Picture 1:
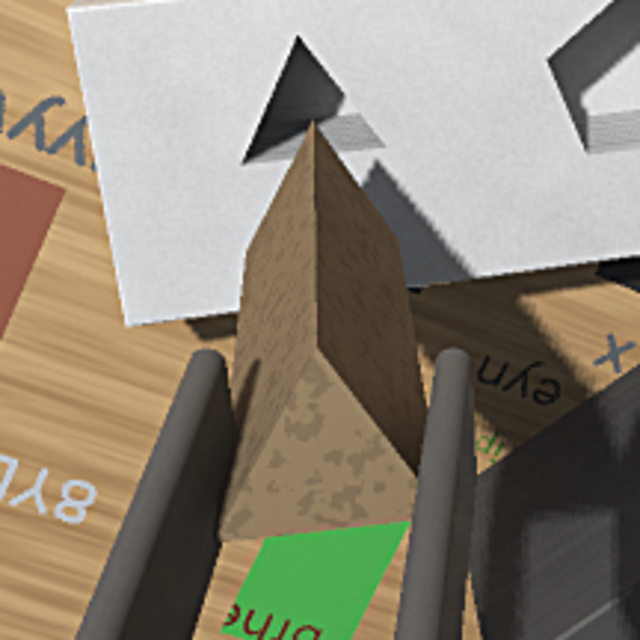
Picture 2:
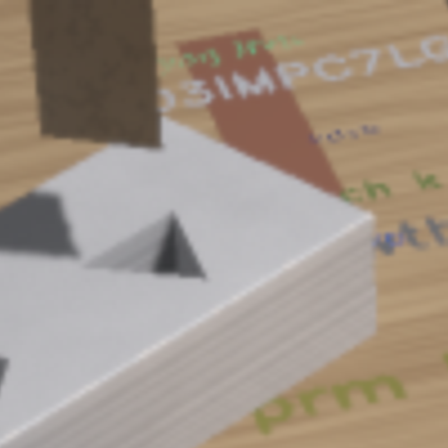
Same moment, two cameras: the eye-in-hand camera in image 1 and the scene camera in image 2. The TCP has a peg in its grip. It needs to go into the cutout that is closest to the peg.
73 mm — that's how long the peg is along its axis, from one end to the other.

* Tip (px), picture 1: [319, 204]
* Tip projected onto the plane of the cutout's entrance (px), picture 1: [318, 158]
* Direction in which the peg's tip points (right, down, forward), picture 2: [0.07, 0.70, 0.71]
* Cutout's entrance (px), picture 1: [308, 116]
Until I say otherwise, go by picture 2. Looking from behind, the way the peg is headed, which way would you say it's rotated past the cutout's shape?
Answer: Clockwise.
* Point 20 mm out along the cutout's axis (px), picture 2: [145, 145]
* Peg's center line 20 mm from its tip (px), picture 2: [105, 12]
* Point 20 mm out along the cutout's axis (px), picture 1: [309, 155]
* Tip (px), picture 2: [113, 124]
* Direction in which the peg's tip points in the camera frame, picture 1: [-0.18, -0.28, 0.94]
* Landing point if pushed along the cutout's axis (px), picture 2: [122, 239]
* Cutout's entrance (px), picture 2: [153, 252]
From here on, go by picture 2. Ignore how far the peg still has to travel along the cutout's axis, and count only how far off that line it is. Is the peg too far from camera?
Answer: Yes
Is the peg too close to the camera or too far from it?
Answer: Too far
